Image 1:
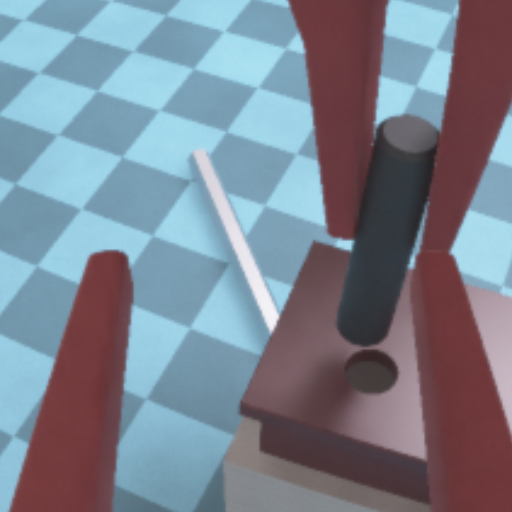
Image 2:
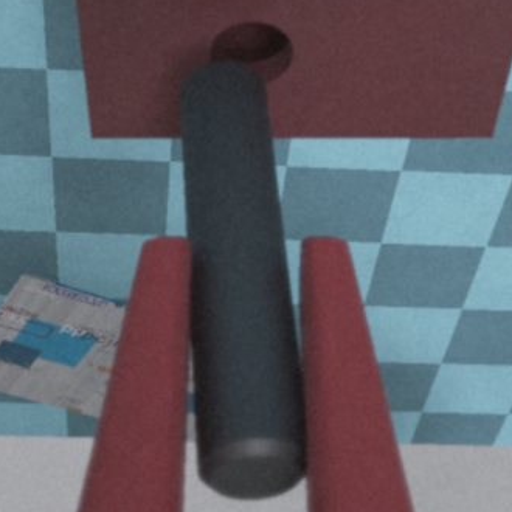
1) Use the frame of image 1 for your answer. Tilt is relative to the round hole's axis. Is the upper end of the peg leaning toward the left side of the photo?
No
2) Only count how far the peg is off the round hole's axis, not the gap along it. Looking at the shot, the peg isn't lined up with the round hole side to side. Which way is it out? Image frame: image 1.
Left
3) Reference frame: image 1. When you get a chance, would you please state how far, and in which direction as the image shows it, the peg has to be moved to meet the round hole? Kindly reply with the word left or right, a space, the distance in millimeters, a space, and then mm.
right 3.2 mm
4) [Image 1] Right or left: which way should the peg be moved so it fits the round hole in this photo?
right
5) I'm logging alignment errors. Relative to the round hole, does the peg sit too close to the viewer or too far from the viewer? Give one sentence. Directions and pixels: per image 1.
It sits too far from the viewer.
